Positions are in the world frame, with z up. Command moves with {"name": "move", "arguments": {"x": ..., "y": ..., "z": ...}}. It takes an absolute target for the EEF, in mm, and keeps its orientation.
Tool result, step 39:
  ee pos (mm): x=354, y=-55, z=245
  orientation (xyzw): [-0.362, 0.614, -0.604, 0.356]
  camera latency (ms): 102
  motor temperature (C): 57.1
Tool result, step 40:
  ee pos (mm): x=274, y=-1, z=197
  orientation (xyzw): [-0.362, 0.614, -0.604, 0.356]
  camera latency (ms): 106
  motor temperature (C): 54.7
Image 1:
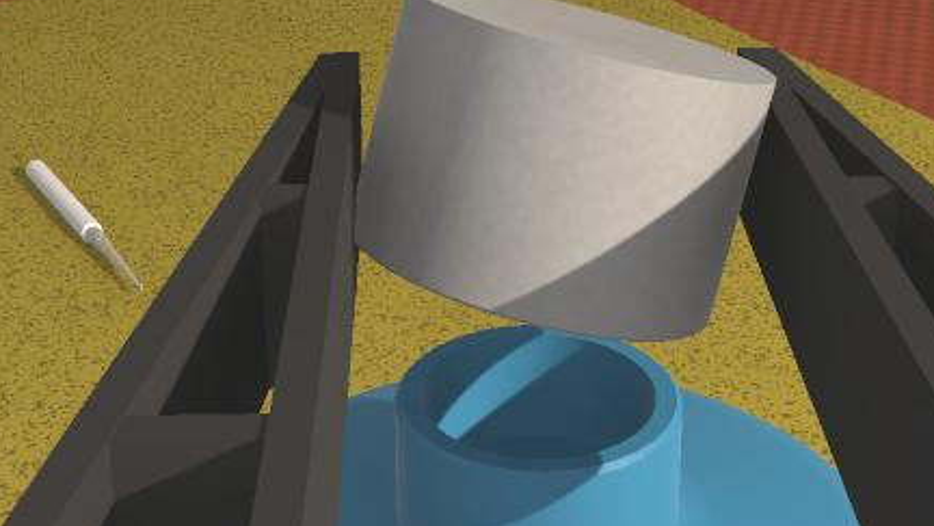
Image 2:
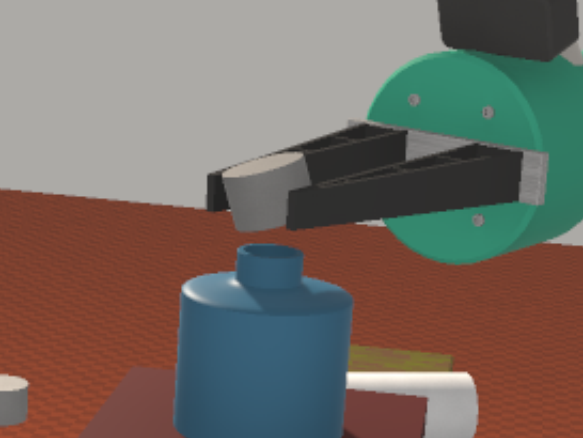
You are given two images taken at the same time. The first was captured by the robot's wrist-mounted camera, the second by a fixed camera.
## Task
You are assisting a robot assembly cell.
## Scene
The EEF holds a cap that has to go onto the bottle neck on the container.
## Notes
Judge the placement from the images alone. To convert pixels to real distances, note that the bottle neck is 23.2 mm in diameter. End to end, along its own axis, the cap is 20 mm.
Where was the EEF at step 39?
x=354, y=-55, z=245

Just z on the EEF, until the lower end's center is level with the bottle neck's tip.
{"name": "move", "arguments": {"x": 274, "y": -1, "z": 186}}
